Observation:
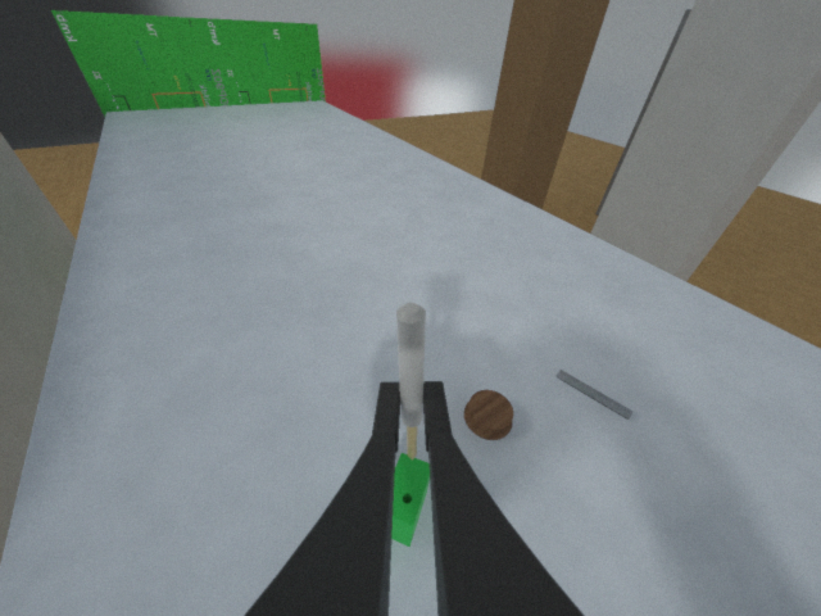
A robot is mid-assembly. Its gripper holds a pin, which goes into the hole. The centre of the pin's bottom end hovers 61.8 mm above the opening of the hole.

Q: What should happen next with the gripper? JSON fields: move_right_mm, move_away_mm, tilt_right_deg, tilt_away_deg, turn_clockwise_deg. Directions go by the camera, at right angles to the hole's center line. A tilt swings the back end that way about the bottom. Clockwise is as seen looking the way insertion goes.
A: {"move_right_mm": -0.3, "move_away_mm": 3.7, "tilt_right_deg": 3, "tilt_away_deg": 0, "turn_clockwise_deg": 0}
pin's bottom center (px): [412, 459]
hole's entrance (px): [407, 498]
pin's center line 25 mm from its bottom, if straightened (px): [414, 433]
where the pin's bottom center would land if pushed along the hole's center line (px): [407, 504]
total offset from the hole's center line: 3.7 mm
